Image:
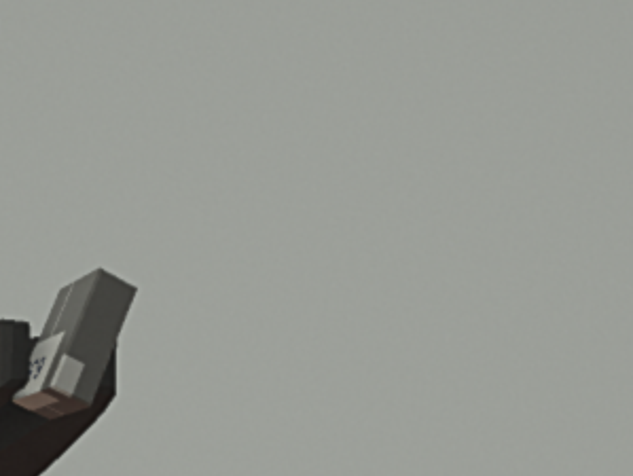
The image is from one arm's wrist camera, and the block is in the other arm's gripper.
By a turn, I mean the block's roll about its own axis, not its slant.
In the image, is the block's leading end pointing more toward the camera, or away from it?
toward
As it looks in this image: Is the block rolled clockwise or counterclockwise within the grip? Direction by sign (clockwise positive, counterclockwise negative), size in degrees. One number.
22
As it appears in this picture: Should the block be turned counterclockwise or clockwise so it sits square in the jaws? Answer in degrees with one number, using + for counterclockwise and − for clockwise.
22
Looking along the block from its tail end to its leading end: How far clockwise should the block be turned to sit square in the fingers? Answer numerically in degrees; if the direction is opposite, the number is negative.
22
